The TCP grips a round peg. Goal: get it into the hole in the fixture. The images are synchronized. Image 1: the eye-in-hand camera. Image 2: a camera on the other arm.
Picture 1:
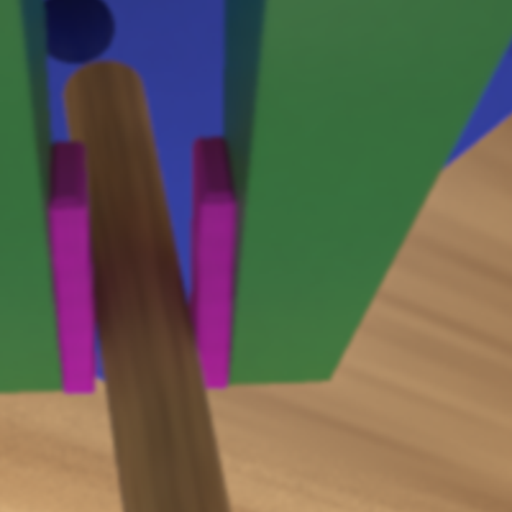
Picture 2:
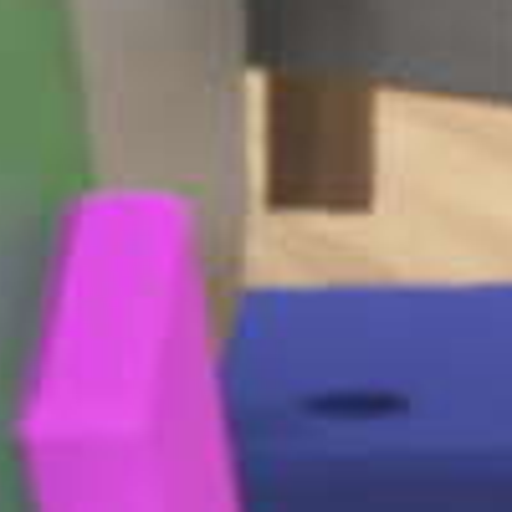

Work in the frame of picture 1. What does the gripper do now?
Swing the round peg's rear end 6 deg to the left and 9 deg nearer to the camera, pivoting on its tip. Shift the round peg 2.5 mm to the left. Then guide it straight in.
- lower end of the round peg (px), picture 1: [103, 93]
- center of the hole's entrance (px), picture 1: [74, 27]
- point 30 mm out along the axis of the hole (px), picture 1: [72, 228]
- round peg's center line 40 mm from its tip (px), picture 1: [175, 505]
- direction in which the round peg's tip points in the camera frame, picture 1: [-0.14, -0.79, 0.60]
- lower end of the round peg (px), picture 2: [318, 213]
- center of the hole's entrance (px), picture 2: [353, 404]
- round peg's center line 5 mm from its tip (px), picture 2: [319, 129]
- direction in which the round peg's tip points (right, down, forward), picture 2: [-0.04, 0.98, 0.18]
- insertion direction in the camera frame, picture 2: [-0.03, 0.93, 0.36]
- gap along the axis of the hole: 11.4 mm
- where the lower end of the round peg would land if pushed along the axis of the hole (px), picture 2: [323, 398]
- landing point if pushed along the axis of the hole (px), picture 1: [102, 27]
